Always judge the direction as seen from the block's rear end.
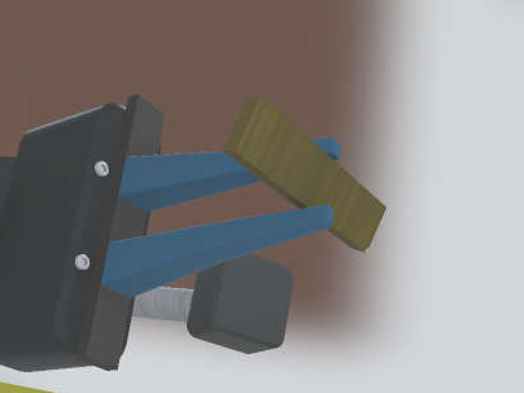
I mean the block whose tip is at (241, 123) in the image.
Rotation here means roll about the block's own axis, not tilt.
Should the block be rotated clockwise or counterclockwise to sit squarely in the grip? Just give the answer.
Clockwise
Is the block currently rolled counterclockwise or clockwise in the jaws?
Counterclockwise
